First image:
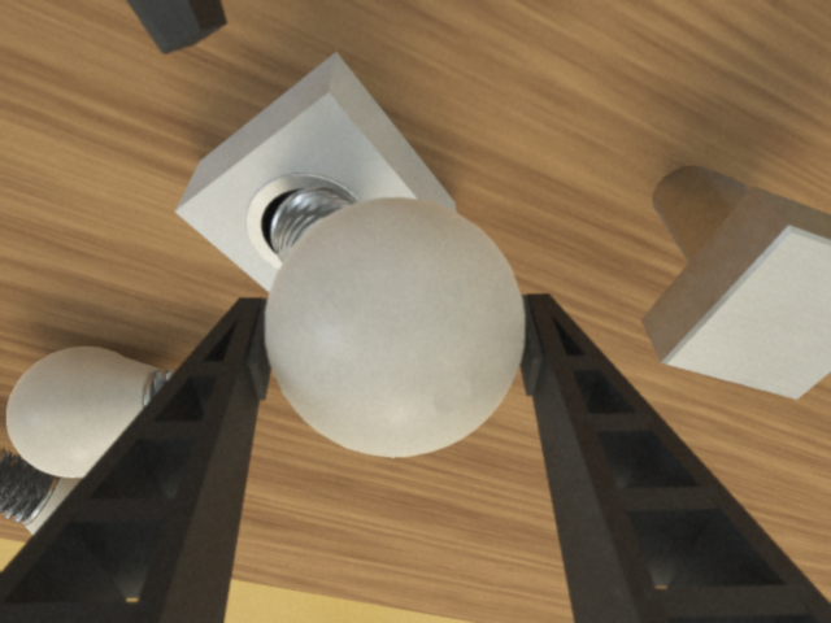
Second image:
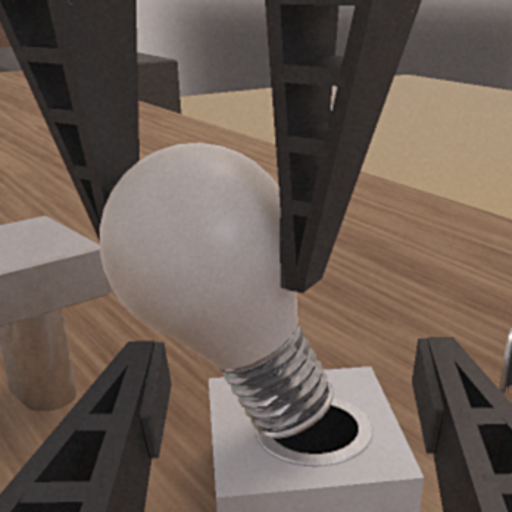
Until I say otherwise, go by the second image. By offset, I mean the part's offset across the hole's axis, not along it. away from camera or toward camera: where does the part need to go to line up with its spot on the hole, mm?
away from camera, 3 mm
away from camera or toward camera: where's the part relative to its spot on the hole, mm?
toward camera, 3 mm
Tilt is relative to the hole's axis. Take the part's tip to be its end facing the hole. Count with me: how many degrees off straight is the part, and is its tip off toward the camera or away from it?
2 degrees, away from the camera.
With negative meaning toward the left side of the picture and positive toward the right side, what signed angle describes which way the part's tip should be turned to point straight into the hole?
-25°
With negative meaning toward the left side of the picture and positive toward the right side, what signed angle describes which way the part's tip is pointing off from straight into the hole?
+25°
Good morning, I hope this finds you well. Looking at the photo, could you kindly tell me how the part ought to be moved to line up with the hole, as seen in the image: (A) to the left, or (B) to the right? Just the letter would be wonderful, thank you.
B
